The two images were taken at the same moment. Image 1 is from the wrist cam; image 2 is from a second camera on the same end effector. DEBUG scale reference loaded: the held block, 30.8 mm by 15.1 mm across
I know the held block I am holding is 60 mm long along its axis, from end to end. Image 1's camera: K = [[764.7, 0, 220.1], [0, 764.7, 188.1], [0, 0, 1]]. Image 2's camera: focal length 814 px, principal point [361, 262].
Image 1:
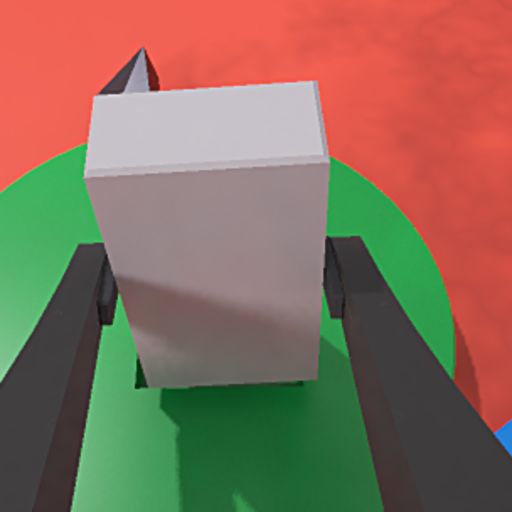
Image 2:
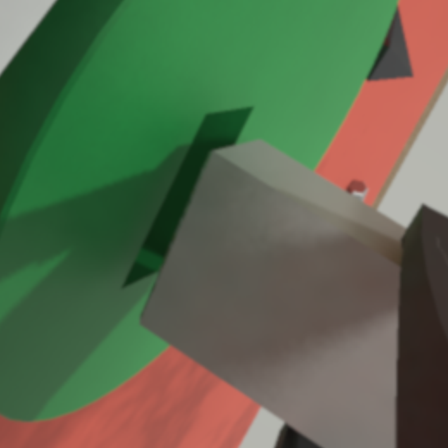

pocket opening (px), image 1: [218, 349]
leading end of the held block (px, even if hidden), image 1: [231, 349]
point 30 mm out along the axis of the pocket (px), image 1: [215, 258]
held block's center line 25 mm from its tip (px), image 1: [222, 274]
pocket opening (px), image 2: [188, 196]
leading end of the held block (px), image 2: [196, 228]
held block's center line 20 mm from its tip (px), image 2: [302, 296]
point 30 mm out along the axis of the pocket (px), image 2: [342, 304]
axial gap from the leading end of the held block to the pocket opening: 4.5 mm
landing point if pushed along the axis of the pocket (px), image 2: [173, 212]
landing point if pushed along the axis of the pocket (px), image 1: [231, 360]
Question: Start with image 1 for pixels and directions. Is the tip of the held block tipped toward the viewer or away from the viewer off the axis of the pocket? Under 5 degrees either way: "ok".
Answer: ok
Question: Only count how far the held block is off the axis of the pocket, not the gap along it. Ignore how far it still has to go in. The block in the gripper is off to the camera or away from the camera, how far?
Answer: To the camera, 2.6 mm.
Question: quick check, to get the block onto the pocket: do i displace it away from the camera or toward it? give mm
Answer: away from the camera, 2.6 mm
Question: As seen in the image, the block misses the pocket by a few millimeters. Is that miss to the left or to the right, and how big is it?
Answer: To the right, 2.4 mm
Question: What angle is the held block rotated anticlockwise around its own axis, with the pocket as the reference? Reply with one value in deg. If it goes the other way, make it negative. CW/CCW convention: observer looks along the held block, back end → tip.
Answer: 1
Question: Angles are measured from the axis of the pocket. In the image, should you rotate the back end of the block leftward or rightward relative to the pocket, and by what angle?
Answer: Rightward, 3°
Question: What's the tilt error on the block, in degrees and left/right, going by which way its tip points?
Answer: 3° right
